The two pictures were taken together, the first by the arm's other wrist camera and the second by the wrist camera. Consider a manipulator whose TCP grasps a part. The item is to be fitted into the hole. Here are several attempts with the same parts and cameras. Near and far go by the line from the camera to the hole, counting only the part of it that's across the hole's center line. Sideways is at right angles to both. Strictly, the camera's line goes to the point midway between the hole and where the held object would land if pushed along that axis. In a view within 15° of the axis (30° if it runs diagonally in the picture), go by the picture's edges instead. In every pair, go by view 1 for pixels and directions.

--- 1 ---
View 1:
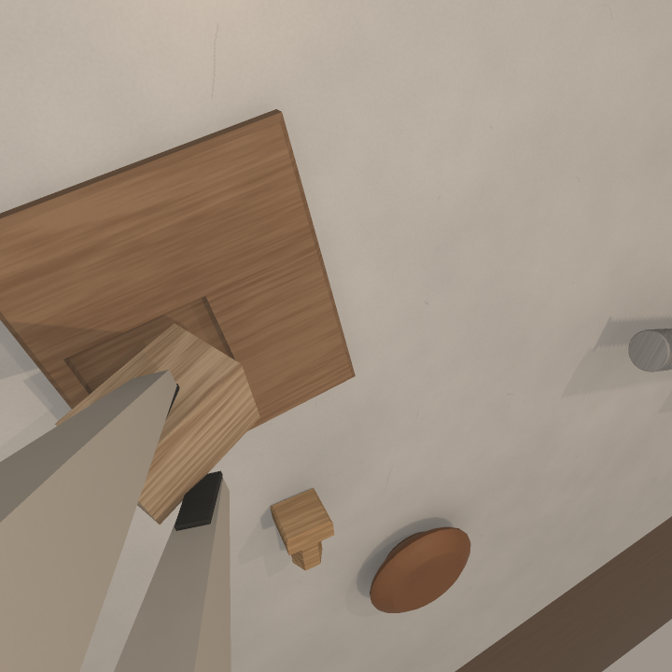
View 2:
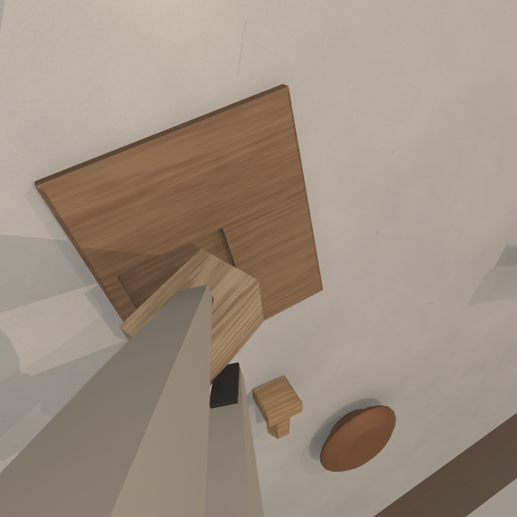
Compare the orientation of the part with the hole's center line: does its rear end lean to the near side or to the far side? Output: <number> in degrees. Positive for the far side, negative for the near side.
7
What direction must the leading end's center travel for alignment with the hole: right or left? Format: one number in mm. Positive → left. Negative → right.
-8
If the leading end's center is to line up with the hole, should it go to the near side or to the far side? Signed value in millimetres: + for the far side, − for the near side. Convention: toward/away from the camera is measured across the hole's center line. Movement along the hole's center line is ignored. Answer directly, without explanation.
-2
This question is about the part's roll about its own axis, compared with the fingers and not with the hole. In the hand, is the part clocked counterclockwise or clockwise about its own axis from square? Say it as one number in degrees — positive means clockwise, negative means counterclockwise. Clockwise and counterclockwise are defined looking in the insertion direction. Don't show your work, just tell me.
-10
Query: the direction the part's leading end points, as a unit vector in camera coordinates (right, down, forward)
[-0.80, -0.42, 0.44]
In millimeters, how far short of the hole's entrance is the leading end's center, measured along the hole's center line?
11 mm

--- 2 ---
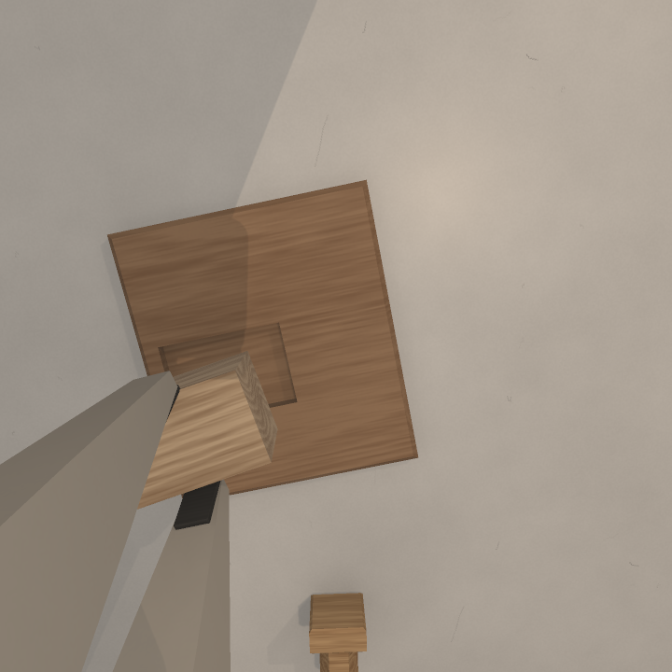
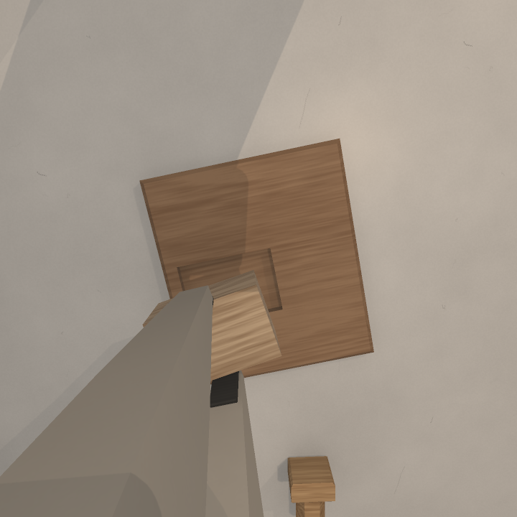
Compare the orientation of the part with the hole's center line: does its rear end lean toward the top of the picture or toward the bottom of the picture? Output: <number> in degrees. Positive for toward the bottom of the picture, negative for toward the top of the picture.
-2
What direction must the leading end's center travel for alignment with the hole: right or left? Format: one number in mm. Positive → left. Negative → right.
-4
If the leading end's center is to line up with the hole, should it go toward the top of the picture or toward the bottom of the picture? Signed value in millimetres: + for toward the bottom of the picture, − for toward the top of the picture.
-5
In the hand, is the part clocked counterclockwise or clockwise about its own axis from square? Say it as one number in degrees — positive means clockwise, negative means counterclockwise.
-2
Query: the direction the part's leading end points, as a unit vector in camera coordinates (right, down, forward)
[-0.04, -0.16, 0.99]
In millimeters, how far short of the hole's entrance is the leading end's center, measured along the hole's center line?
23 mm

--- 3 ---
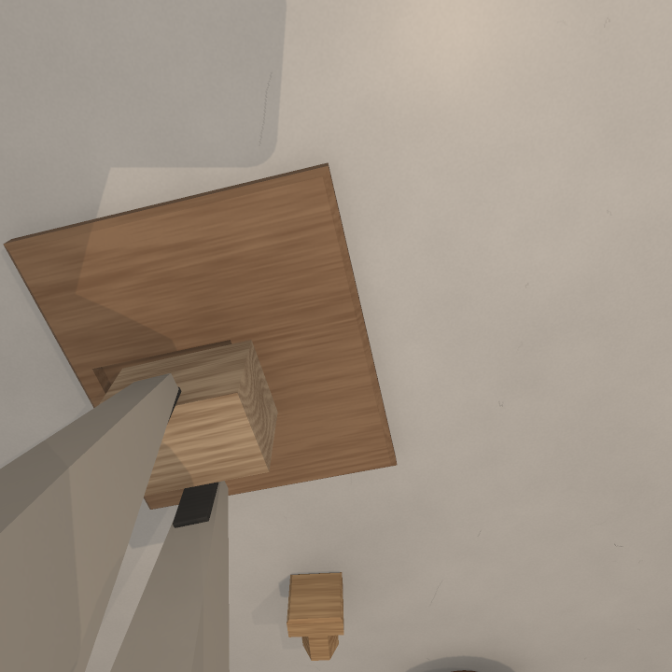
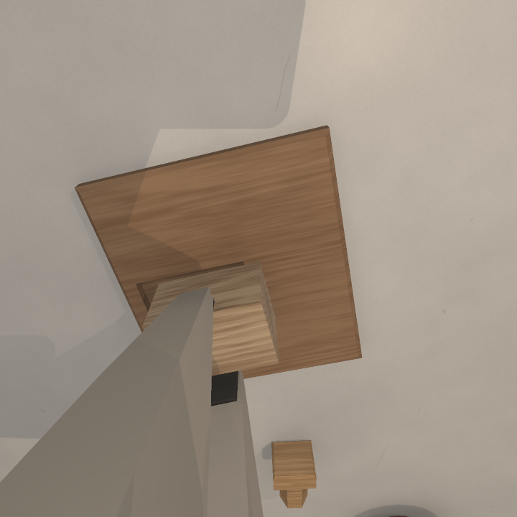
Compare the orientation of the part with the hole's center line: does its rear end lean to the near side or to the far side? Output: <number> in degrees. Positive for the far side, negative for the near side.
0
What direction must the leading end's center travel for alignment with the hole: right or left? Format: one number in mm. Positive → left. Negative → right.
6
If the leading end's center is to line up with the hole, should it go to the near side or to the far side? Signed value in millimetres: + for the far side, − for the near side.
5
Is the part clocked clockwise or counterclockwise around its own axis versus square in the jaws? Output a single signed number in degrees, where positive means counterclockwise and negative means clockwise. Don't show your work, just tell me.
-2
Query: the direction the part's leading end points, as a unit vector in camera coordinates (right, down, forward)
[-0.01, -0.48, 0.88]
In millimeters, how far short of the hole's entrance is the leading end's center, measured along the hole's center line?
0 mm

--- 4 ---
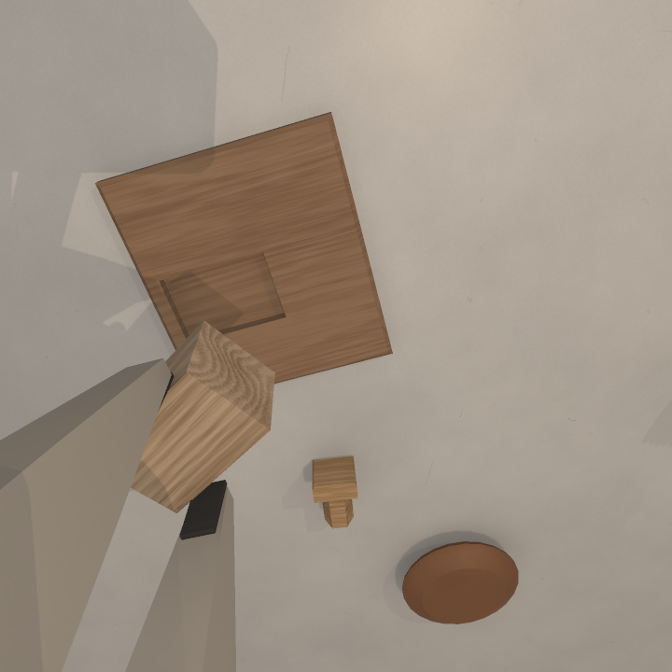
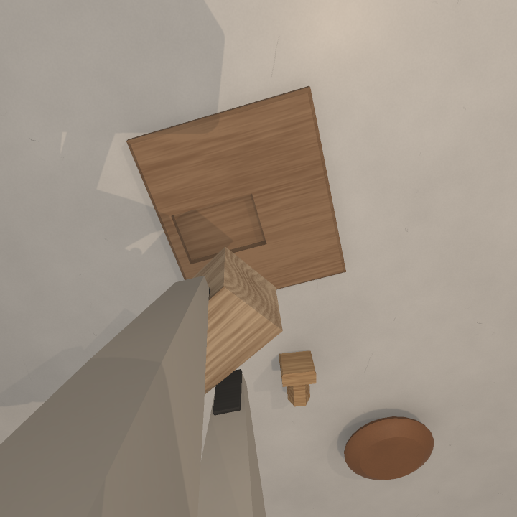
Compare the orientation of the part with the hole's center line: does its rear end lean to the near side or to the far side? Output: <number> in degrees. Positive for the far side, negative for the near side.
1
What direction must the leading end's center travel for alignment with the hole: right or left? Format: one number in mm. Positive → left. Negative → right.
1
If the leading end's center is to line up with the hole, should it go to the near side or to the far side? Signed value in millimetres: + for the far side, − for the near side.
-2
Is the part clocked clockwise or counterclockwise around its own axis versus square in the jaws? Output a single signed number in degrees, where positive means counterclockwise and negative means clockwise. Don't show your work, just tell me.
31
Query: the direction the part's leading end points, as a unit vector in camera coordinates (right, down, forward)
[-0.06, -0.49, 0.87]
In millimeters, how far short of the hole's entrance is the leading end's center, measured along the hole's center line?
59 mm

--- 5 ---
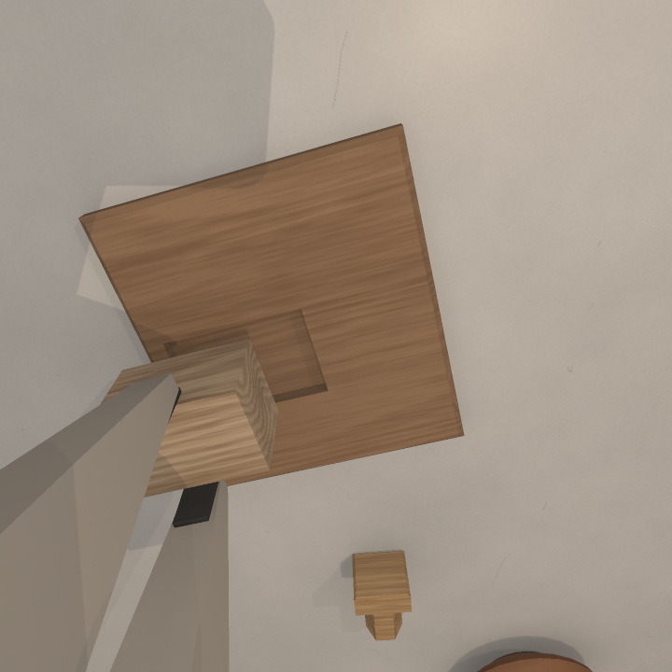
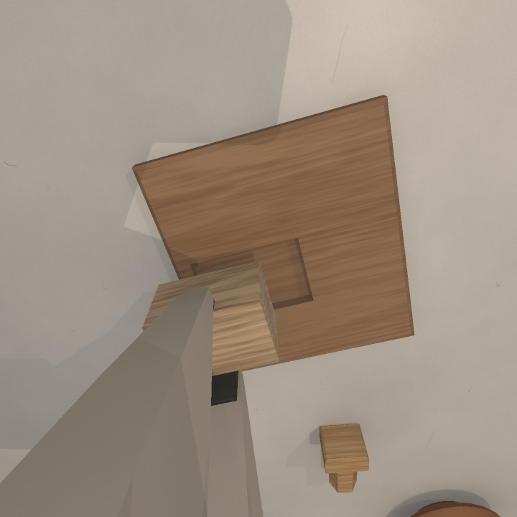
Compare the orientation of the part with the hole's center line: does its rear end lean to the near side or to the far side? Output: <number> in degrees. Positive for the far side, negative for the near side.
0
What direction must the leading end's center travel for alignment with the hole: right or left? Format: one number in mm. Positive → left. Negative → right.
-10
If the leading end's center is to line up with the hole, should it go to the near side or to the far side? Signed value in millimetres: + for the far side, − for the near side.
-10
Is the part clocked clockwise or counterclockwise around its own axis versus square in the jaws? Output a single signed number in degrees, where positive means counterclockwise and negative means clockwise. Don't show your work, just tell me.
0
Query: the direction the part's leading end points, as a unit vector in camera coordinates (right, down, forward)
[-0.01, -0.48, 0.88]
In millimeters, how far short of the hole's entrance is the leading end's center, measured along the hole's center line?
4 mm

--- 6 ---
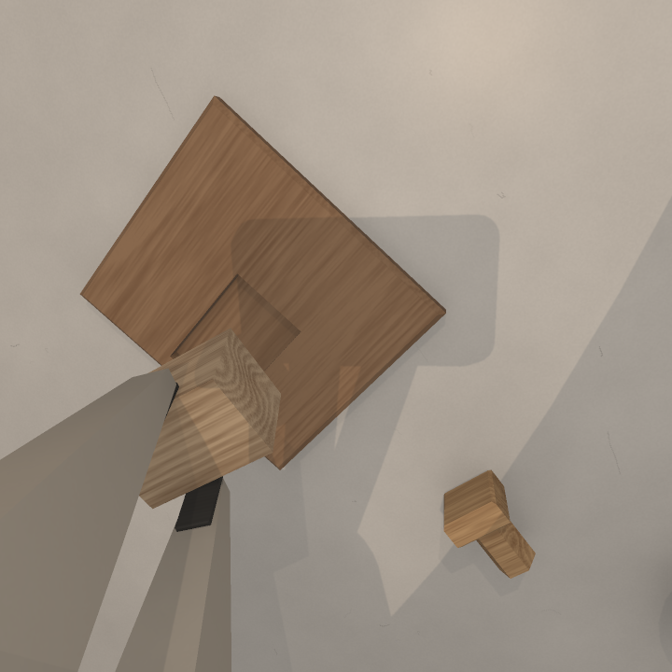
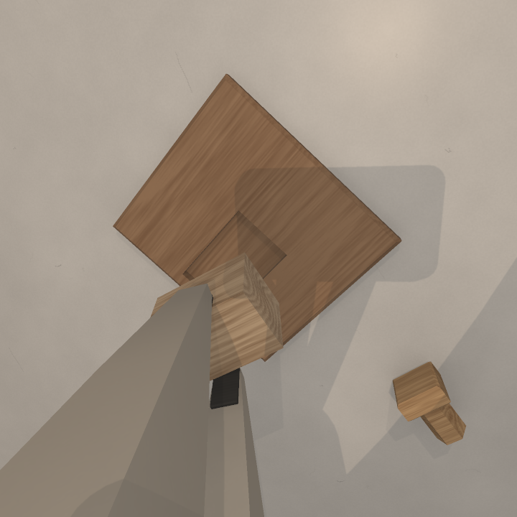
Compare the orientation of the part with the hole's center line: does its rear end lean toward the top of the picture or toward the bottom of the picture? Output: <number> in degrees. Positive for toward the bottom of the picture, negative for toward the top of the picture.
10
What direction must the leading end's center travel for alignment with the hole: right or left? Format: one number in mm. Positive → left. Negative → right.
2
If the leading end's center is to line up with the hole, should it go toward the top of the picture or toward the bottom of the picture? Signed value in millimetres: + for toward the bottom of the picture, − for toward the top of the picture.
-4
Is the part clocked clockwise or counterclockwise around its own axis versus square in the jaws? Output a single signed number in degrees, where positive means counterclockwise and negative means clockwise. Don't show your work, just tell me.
15
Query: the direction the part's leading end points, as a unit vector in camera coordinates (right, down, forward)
[-0.01, -0.48, 0.88]
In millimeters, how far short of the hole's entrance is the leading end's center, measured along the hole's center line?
31 mm
